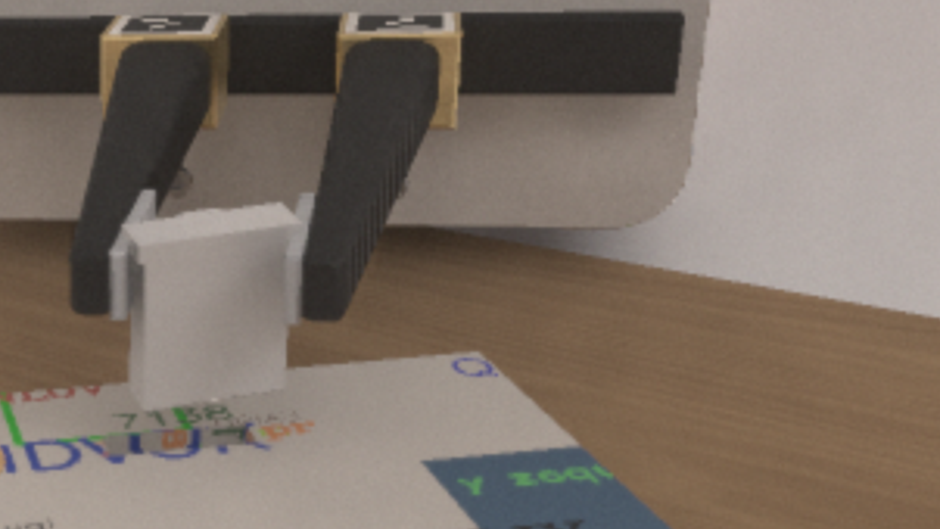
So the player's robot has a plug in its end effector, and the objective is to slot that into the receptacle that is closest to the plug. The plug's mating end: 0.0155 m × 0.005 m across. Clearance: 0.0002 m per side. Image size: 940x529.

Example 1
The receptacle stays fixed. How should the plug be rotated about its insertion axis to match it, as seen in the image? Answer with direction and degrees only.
clockwise 6.1 degrees
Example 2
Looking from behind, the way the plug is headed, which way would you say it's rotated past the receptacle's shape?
Counterclockwise.
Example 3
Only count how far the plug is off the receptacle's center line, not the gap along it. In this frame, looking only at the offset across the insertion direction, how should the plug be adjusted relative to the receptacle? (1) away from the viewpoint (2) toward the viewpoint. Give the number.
2
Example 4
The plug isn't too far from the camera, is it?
Yes, it is.
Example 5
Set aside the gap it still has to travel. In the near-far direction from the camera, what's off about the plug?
It's too far from the camera.
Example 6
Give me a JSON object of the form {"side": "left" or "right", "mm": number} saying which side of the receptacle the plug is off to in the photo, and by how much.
{"side": "right", "mm": 3}
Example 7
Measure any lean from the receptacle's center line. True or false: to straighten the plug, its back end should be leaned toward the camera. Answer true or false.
false
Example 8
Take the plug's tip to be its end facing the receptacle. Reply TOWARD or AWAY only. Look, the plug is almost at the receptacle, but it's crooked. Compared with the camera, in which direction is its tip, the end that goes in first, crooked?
AWAY
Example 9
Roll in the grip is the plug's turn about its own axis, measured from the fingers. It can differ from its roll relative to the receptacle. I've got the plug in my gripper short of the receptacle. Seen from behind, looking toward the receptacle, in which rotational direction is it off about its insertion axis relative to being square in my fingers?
Counter-clockwise
